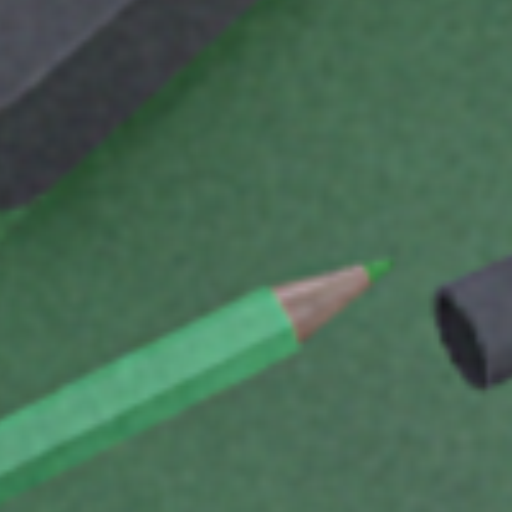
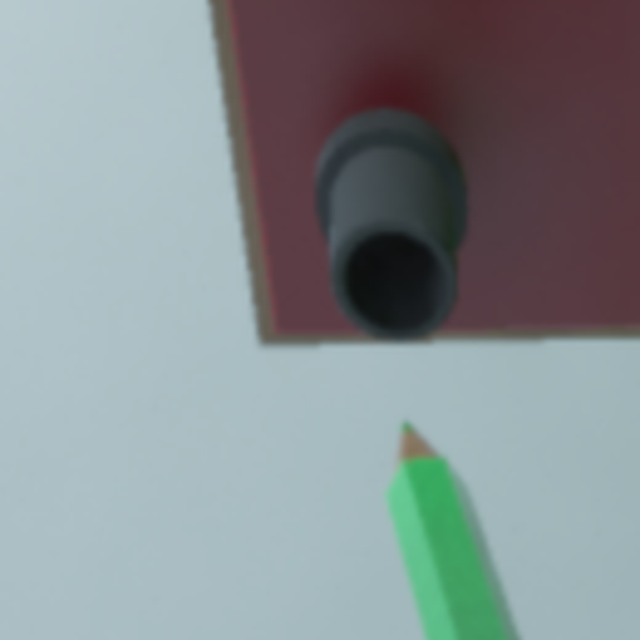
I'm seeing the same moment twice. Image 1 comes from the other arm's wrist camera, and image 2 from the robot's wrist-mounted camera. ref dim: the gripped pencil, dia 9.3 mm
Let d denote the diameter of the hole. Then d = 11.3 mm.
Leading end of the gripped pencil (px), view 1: (392, 261)
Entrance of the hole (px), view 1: (459, 339)
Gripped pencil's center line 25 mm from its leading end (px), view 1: (219, 349)
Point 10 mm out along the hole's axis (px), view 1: (388, 371)
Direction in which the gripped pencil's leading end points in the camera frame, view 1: [0.87, -0.47, 0.18]
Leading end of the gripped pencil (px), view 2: (406, 425)
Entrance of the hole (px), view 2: (394, 282)
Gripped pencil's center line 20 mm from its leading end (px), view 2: (432, 509)
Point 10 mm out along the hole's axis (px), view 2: (395, 317)
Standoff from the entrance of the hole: 0.2 mm
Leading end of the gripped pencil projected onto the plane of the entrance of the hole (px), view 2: (406, 424)
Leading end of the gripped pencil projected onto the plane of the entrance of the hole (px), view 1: (393, 261)

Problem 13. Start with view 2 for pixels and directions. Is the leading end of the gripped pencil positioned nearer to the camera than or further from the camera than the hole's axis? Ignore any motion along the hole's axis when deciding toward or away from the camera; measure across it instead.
Further

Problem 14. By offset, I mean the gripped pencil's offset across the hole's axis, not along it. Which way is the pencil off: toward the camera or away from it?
Away from the camera, 16.6 mm.

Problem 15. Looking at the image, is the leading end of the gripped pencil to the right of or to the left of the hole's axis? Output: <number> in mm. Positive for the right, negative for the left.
0.8

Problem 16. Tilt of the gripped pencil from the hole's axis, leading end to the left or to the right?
Left

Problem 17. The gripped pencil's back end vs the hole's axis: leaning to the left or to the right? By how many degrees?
7° right

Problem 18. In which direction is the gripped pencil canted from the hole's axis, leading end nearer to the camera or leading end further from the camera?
Nearer
